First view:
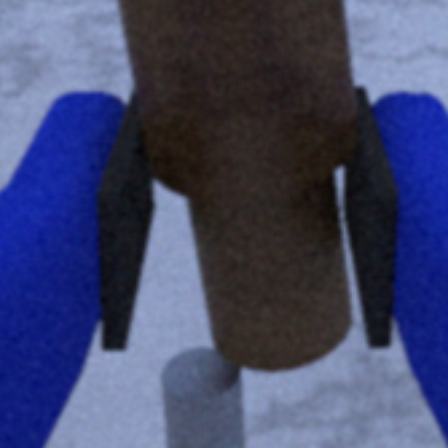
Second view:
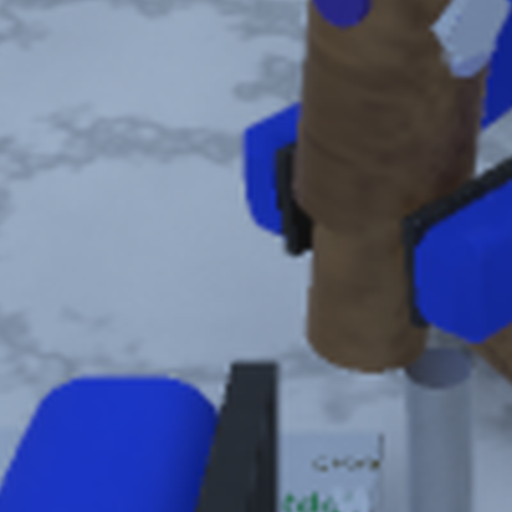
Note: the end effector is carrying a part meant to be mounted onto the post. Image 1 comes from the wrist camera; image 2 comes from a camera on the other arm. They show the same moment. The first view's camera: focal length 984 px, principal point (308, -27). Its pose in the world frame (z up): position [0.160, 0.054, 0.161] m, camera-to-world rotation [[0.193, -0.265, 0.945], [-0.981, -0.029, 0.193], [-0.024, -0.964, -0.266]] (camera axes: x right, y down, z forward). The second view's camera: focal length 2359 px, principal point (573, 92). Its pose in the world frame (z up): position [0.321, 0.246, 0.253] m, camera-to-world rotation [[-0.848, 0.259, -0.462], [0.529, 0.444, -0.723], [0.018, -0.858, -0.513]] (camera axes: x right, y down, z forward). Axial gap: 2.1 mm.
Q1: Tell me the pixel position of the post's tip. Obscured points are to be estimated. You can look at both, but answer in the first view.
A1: (201, 372)

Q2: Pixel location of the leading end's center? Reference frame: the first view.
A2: (282, 323)

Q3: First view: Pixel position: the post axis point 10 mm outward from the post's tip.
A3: (195, 269)

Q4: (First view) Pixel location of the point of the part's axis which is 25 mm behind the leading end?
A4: (243, 68)

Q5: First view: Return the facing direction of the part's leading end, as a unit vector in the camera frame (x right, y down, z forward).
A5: [0.12, 0.94, 0.33]

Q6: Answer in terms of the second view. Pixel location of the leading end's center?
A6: (366, 335)

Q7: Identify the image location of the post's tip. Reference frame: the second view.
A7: (438, 367)

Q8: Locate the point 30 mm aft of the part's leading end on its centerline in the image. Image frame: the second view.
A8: (393, 88)

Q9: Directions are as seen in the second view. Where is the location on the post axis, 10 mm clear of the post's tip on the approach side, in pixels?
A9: (437, 287)

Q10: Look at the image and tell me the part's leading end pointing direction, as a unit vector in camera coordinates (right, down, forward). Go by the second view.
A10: [-0.13, 0.84, 0.53]

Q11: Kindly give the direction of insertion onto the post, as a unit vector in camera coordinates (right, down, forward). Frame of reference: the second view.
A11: [-0.02, 0.86, 0.51]

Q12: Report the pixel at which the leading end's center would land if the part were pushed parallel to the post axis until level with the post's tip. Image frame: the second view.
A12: (367, 351)

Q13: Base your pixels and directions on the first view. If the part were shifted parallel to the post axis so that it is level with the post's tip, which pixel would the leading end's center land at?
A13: (283, 343)

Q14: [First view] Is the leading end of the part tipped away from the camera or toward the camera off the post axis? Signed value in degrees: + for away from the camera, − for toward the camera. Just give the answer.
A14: 3

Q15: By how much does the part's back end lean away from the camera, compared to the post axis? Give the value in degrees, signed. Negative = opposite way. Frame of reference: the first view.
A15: -3

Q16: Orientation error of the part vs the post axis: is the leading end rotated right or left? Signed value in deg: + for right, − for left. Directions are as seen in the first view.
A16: 6

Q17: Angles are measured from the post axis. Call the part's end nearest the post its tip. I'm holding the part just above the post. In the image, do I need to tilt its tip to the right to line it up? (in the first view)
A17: No

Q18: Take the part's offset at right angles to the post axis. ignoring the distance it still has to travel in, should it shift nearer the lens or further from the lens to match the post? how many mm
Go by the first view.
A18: nearer the lens, 3.0 mm

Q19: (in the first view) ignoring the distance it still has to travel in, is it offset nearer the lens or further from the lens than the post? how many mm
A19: further from the lens, 3.0 mm

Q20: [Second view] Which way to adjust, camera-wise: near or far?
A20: Near.

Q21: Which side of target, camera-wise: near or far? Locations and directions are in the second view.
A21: Far.

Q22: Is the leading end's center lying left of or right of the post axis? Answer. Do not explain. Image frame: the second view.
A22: left

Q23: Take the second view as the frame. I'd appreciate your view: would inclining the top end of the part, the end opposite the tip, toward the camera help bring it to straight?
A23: No

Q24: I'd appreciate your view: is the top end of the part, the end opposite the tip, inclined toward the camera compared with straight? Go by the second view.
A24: Yes
